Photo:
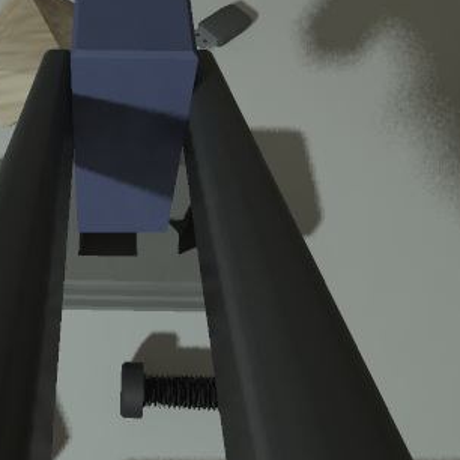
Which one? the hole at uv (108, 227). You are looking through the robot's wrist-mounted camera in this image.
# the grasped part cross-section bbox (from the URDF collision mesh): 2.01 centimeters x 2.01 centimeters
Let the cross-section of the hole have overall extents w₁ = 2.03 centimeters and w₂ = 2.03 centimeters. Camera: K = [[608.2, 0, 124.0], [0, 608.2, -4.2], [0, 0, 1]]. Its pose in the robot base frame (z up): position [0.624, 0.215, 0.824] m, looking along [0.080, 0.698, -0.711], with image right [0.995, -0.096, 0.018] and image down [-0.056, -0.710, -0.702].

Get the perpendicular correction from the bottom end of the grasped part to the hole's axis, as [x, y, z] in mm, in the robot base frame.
[-1.1, 25.0, 0.0]
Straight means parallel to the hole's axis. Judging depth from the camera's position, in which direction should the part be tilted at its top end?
Toward the camera's position
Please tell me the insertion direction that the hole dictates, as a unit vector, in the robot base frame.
[0.00, 0.00, -1.00]
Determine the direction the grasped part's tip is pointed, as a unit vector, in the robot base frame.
[-0.02, -0.03, -1.00]
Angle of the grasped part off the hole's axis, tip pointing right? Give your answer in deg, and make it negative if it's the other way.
-1.0
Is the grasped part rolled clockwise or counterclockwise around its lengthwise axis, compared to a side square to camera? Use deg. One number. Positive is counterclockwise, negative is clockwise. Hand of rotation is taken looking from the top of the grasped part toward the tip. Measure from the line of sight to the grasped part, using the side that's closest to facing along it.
+4.0
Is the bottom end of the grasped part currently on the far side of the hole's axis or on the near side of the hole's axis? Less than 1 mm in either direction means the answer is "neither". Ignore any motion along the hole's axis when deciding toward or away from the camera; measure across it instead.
near side
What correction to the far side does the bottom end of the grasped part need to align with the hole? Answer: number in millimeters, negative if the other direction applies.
+25
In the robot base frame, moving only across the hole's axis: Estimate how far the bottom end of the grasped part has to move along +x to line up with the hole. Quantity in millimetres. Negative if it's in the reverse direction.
-1
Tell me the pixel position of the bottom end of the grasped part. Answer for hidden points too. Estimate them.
[121, 193]
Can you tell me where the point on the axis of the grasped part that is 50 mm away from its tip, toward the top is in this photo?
[130, 54]
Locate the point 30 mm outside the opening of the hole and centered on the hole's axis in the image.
[108, 186]
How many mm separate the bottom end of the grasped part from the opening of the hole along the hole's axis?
75 mm
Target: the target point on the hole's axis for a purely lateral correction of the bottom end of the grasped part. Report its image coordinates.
[108, 105]
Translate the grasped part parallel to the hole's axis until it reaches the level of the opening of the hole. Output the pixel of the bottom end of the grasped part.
[118, 301]
